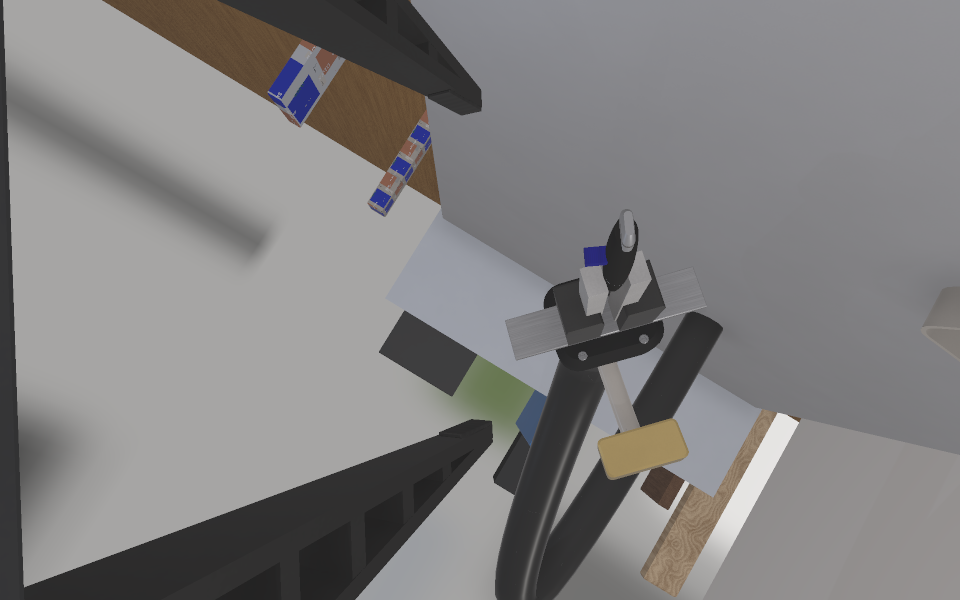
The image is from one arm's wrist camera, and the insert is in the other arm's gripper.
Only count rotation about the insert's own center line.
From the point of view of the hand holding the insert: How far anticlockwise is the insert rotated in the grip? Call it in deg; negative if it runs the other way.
11.9
